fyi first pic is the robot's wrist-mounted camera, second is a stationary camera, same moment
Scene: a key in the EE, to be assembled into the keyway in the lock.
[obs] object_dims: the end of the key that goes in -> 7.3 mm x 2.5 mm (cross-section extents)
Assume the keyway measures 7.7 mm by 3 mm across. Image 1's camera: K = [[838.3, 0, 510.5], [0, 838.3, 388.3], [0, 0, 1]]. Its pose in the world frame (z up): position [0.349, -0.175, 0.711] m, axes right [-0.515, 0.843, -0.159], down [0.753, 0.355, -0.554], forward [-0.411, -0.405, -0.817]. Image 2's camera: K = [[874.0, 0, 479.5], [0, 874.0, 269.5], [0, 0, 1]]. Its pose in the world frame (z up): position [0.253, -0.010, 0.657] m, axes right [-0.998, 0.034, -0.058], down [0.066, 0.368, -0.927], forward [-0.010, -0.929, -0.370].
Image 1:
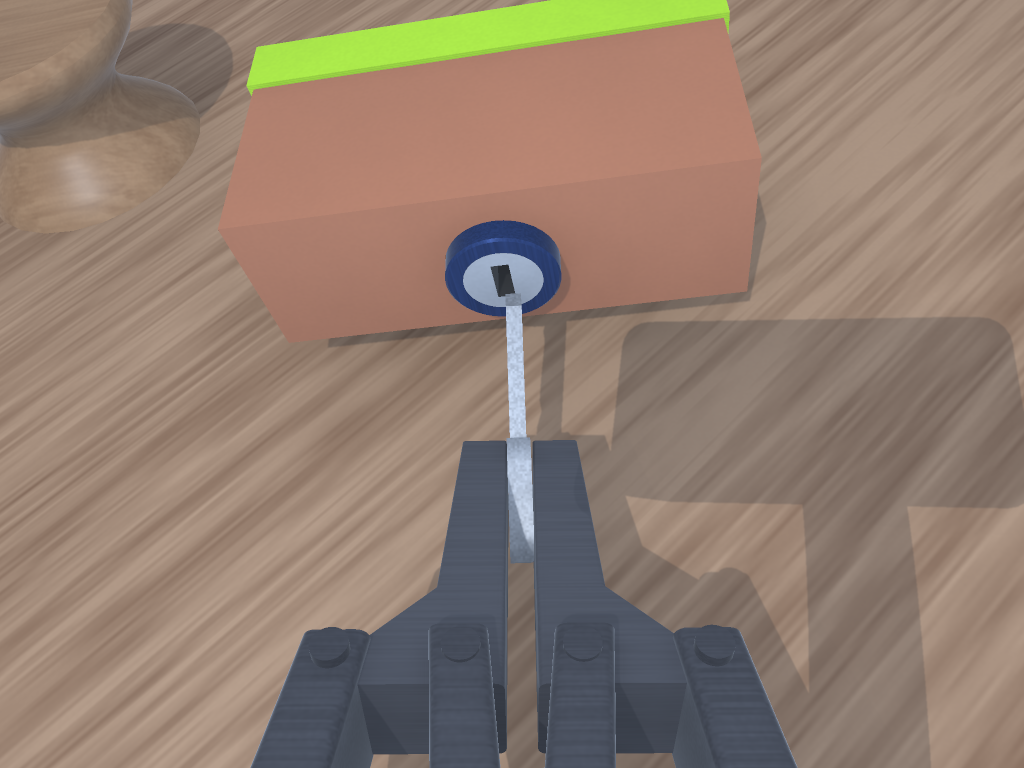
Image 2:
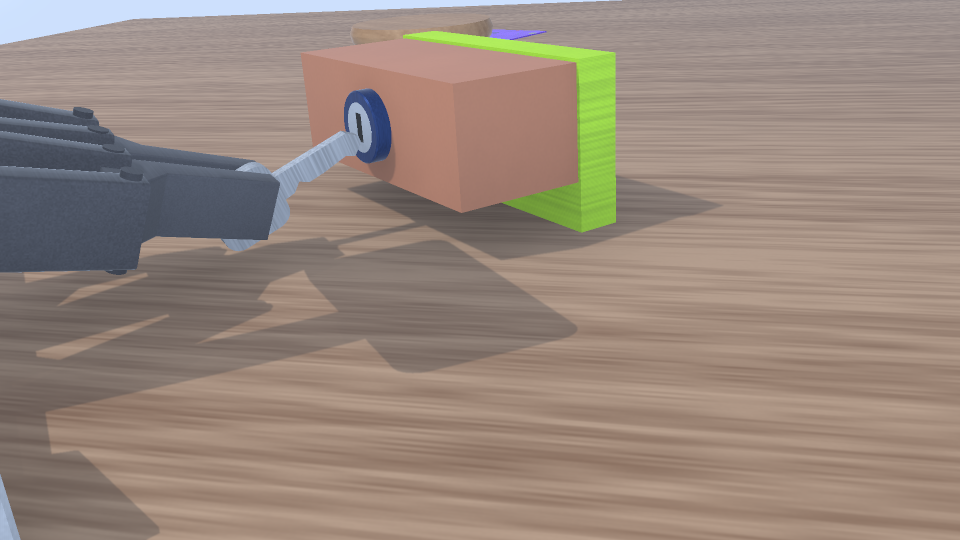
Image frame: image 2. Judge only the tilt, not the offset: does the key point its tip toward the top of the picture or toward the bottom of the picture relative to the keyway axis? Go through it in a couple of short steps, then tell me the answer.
Tip at (357, 137)
20 mm back along its center line: (293, 177)
If it were straight, that would be at (285, 151)
The difference has a component of 27.0 px toward the bottom of the picture
At about 4.01 px/mm, that's 27.0 / 4.01 = 6.7 mm
Its rear end leans asin(6.7 / 20) = 20° that way, so its tip points toward the top of the picture
Answer: Up

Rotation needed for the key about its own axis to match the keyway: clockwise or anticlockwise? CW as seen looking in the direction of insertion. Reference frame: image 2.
Anticlockwise

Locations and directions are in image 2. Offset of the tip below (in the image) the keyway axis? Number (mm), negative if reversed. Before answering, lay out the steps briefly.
Tip at (357, 137), keyway at (359, 127)
Gap along the axis ≈ 1.5 mm
Pushed straight in, it lands at (362, 136)
Its miss has a component of 9.5 px toward the bottom of the picture
Scale that way ≈ 3.87 px/mm
Offset = 9.5 / 3.87 = 2.5 mm
Answer: +2.5

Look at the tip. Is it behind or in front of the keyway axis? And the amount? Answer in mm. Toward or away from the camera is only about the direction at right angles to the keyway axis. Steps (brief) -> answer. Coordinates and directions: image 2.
Image 2: tip at (357, 137), keyway at (359, 127)
Image 1: tip at (513, 295), keyway at (503, 281)
Let g be the gap along the axis, d the offset away from image 2's camera, and s the offset downward in image 2
s ≈ 2.5 mm
In image 2 it looks 1.1 mm out along the axis: 0.91 g + 0.42 d = 1.1
In image 1 it looks 1.6 mm across the axis (right is positive): -0.92 d + 0.38 s = 1.6
Solving: g = 1.5 mm, d = -0.7 mm
Answer: 0.7 mm in front

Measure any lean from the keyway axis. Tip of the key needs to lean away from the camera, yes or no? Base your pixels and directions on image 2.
Yes

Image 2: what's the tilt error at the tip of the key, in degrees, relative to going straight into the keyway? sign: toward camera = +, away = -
+7°
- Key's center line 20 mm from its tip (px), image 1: (517, 413)
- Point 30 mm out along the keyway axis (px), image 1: (504, 437)
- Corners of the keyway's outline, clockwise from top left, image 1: (490, 266), (508, 264), (515, 295), (498, 297)
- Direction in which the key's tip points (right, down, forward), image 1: [-0.03, -0.97, 0.23]
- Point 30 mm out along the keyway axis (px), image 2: (250, 148)
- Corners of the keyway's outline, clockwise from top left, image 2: (355, 112), (360, 113), (363, 143), (358, 141)
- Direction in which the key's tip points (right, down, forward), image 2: [0.77, -0.55, 0.31]
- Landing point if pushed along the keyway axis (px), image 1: (513, 288)

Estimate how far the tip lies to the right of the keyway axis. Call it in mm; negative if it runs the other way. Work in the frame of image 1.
+1.6
